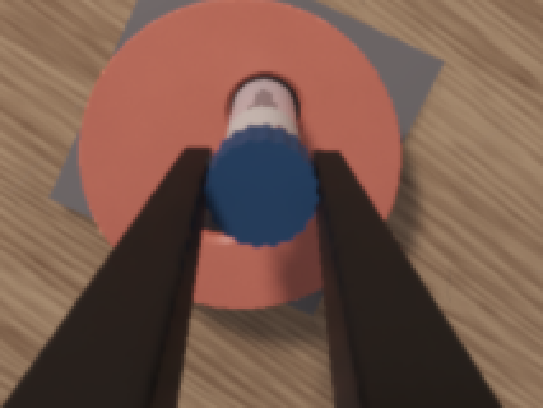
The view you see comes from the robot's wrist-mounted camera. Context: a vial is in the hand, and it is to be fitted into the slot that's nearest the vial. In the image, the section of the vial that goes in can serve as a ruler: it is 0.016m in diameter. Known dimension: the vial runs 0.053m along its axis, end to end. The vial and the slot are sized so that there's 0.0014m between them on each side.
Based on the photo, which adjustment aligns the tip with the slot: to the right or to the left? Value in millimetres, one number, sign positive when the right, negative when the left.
0.5
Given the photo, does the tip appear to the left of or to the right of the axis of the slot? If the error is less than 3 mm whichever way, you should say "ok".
ok
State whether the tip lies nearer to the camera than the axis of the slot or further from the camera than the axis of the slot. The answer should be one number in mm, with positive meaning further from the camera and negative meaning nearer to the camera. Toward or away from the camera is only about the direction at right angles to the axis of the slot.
-0.9
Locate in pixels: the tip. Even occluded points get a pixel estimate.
(263, 108)
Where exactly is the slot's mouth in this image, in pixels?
(265, 111)
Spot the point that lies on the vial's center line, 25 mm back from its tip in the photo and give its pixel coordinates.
(262, 140)
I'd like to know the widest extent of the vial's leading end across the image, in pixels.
55
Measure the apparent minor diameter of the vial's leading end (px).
53
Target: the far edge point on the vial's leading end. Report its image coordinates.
(263, 134)
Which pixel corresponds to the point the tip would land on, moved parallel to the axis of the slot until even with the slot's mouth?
(263, 108)
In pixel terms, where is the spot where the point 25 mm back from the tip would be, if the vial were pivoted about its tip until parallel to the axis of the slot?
(262, 140)
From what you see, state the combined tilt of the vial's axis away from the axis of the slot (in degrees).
0
